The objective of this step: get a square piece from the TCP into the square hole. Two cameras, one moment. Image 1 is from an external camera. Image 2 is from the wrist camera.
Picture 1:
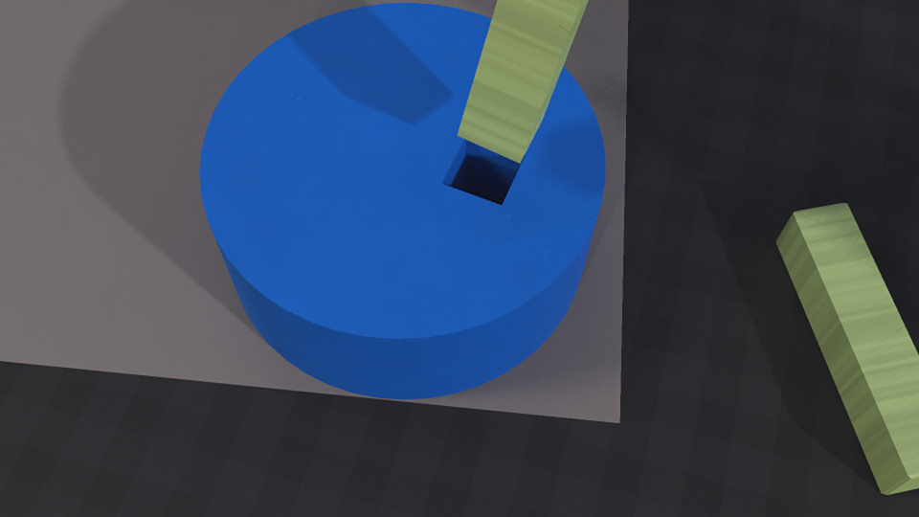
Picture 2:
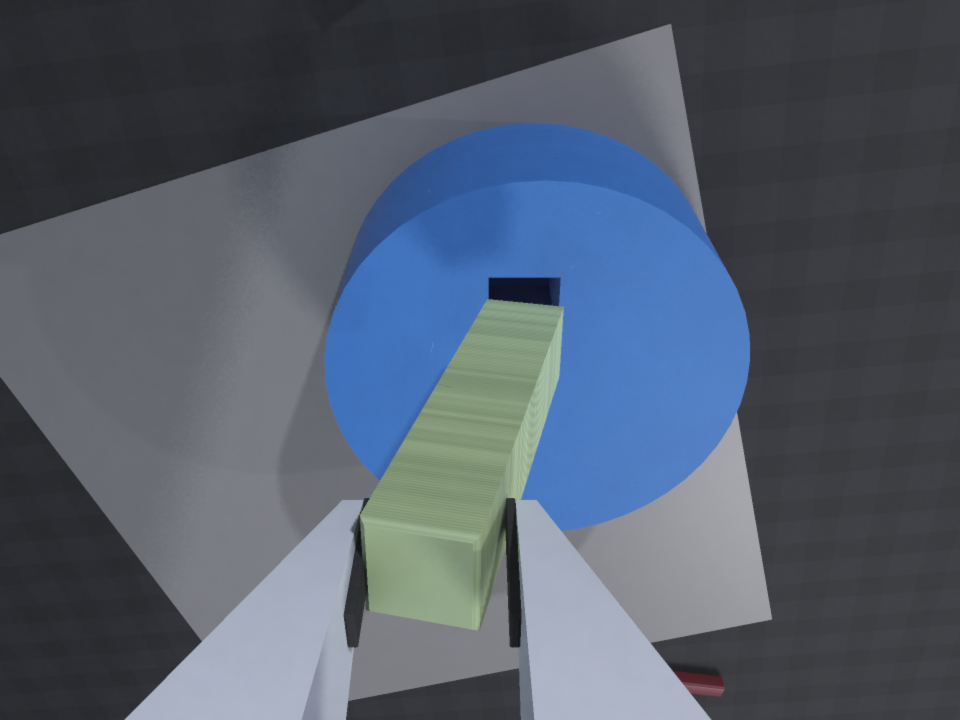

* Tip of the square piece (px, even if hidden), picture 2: [524, 336]
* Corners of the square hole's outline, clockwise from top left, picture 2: [488, 277], [560, 277], [557, 338], [488, 338]
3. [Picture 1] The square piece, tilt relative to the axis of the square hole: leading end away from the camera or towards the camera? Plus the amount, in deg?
Towards, 10°
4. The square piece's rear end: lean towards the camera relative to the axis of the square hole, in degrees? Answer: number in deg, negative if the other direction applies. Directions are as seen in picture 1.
-10
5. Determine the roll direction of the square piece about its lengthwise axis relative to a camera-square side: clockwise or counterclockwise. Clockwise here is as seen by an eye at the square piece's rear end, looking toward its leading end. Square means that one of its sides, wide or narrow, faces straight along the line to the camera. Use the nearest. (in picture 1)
Clockwise
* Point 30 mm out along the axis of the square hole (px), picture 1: [488, 107]
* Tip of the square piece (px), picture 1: [499, 131]
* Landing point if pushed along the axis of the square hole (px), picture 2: [521, 297]
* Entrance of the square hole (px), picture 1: [483, 169]
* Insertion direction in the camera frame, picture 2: [0.00, -0.55, 0.84]
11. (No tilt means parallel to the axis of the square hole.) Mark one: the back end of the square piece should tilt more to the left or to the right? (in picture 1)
left
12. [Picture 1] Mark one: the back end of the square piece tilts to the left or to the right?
right
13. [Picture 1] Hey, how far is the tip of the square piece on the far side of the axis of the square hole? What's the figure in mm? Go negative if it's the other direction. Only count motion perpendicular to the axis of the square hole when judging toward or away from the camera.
-0.3
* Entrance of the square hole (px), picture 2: [523, 308]
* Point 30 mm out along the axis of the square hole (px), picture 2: [529, 370]
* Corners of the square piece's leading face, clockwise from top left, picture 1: [482, 102], [536, 125], [516, 162], [461, 137]
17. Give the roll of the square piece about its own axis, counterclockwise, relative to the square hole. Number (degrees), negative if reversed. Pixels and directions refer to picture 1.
0
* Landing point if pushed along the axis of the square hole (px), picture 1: [495, 171]
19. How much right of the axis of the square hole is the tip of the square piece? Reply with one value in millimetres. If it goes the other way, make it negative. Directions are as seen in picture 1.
3.6
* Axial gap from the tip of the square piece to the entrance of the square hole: 19.9 mm
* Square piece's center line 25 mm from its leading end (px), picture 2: [504, 382]
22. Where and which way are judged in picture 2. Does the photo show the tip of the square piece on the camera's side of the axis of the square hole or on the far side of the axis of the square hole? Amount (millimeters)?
Camera's side, 3.6 mm
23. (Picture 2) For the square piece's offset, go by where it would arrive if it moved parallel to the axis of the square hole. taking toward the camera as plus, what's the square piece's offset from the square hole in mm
+3.6 mm
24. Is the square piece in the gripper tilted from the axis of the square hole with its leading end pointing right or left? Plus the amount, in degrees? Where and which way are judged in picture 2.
Right, 12°
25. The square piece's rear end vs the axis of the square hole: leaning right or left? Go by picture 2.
Left
